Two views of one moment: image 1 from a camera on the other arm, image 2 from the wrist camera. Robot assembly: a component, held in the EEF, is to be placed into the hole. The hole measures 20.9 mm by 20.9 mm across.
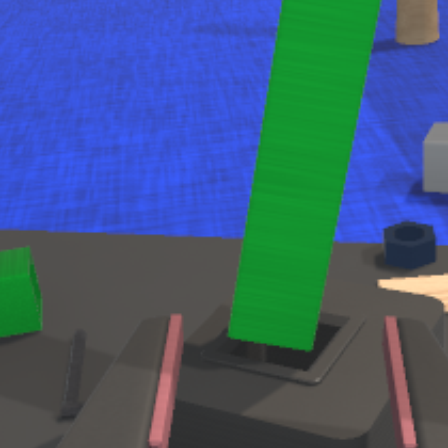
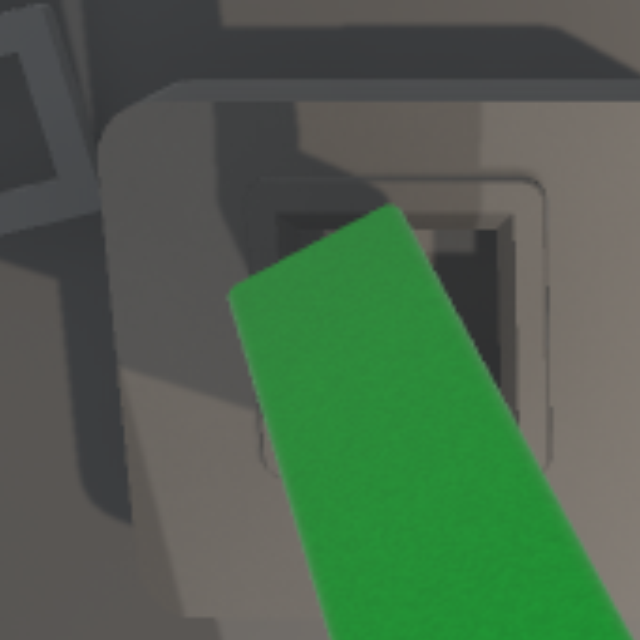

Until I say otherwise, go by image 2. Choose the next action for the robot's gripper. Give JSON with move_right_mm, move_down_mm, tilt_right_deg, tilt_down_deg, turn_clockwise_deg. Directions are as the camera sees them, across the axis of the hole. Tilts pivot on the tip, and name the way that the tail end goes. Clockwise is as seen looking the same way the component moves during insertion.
{"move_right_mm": 4.2, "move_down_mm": 1.2, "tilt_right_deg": -15, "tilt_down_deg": -8, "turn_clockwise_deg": 24}

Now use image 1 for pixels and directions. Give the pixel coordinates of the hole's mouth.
[284, 334]

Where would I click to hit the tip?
[271, 328]

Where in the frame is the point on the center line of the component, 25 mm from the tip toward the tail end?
[288, 229]

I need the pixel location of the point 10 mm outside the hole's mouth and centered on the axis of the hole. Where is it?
[281, 299]

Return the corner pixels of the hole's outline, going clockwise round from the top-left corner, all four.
[265, 306], [340, 320], [305, 365], [227, 348]

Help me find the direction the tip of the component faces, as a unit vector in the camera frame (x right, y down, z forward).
[-0.16, 0.92, 0.35]

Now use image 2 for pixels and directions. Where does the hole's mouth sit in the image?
[399, 333]

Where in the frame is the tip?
[354, 329]

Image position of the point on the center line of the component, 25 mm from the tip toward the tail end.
[391, 418]

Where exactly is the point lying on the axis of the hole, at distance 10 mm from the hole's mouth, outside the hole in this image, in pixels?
[388, 353]

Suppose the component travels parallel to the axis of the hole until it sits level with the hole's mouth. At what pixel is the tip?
[359, 321]

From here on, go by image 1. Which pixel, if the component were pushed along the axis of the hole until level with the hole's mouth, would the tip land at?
[272, 342]

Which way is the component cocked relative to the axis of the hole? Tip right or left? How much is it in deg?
14.5° left
